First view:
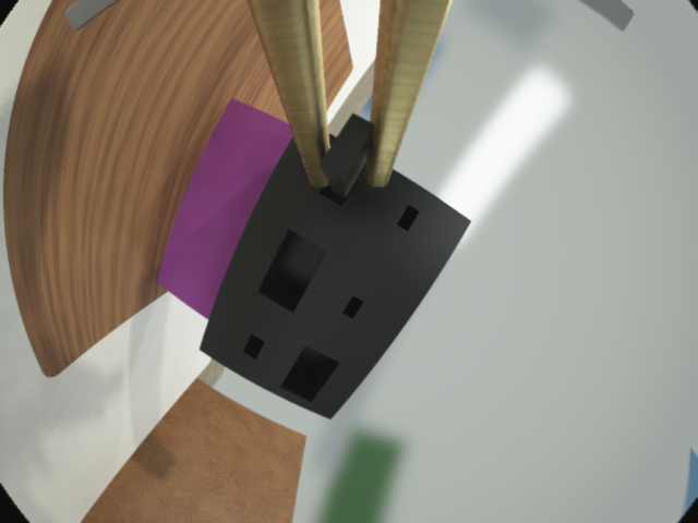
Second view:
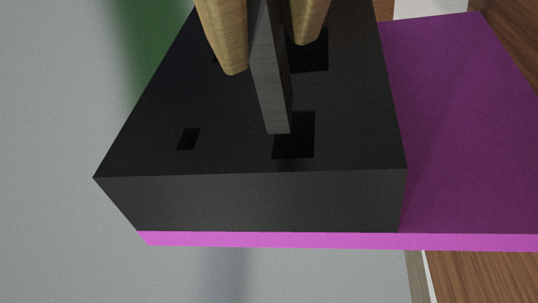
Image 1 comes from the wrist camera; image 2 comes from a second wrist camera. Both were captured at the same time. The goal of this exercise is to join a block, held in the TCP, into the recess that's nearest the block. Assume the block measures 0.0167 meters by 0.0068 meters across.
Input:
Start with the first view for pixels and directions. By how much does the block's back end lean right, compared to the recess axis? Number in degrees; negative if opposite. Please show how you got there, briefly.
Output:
Tip at (348, 178)
50 mm back along its center line: (347, 146)
If it were straight, that would be at (342, 160)
The difference has a component of 5.4 px right
At about 3.89 px/mm, that's 5.4 / 3.89 = 1.4 mm
Its back end leans asin(1.4 / 50) = 2° that way, so its tip points left
=> 2
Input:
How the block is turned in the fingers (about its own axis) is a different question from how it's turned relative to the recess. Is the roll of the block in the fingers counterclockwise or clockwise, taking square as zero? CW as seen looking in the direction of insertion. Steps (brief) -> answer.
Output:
Across its tip, its midline runs from (341, 174) to (354, 182)
Square in the fingers, that would run from (340, 178) to (355, 178)
So it's rolled about 30° clockwise
=> Clockwise
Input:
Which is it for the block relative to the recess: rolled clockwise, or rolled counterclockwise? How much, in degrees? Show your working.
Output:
Across its tip, its midline runs from (341, 174) to (354, 182)
Matched to the recess, that would run from (341, 174) to (354, 182)
So it's rolled about 0°
=> 0 deg
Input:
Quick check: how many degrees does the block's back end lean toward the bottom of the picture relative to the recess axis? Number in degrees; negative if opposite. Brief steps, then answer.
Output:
Tip at (348, 178)
50 mm back along its center line: (347, 146)
If it were straight, that would be at (342, 160)
The difference has a component of 14.7 px toward the top of the picture
At about 3.72 px/mm, that's 14.7 / 3.72 = 4.0 mm
Its back end leans asin(4.0 / 50) = 5° that way, so its tip points toward the bottom of the picture
=> -5
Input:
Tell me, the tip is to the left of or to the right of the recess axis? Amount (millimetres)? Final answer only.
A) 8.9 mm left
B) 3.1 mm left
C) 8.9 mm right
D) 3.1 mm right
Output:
D
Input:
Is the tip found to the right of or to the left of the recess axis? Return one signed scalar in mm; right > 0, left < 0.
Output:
3.1
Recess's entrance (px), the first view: (342, 179)
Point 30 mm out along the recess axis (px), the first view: (338, 172)
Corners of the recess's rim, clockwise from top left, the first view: (342, 152), (366, 165), (342, 206), (318, 193)
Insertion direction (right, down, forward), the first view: [0.01, -0.20, 0.98]
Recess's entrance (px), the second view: (294, 132)
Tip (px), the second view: (281, 113)
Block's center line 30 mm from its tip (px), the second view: (263, 25)
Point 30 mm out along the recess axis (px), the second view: (280, 50)
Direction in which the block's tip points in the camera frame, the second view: [0.17, 0.63, 0.76]
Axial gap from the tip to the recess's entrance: 9.2 mm
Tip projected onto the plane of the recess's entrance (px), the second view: (285, 135)
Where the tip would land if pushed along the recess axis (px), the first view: (348, 180)
